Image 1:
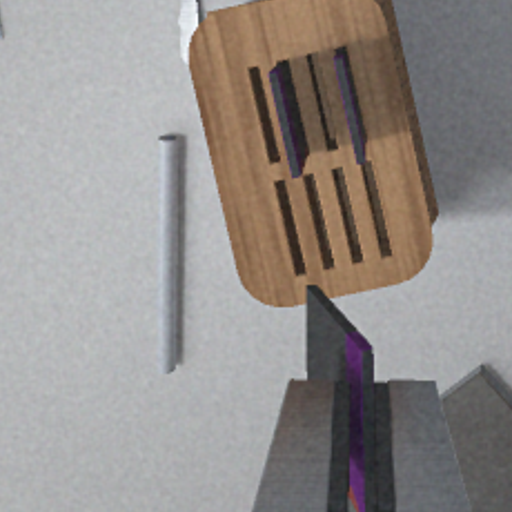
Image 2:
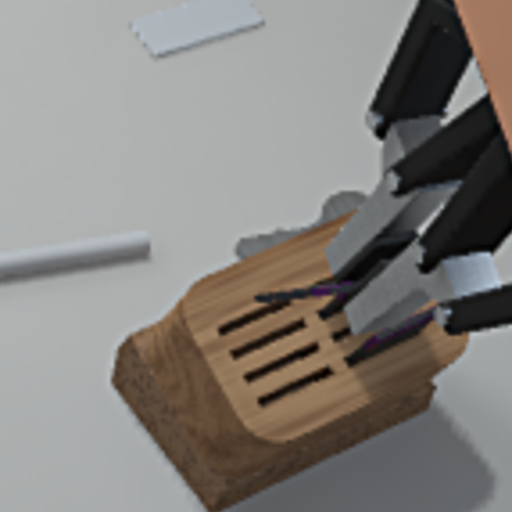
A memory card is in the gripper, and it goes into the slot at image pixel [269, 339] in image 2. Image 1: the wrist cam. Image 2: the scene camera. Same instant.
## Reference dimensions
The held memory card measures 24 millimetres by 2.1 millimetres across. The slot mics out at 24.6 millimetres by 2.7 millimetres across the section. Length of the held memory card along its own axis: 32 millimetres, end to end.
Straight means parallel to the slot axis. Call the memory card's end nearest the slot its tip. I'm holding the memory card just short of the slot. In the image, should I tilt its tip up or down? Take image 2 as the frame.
Down
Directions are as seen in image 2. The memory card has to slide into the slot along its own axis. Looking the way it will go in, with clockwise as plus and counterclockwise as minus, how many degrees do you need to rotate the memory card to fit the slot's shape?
-12.7°
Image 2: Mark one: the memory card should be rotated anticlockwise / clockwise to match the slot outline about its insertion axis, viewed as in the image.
anticlockwise
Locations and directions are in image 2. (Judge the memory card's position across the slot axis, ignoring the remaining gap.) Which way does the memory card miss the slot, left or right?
left
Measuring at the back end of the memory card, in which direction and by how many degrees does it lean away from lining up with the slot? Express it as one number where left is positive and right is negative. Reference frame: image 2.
-12.3°
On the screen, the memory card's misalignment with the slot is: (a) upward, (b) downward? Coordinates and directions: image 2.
(b) downward
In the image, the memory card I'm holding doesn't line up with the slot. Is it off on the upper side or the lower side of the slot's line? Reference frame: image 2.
lower
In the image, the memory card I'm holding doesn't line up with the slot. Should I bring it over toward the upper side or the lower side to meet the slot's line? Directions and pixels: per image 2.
upper
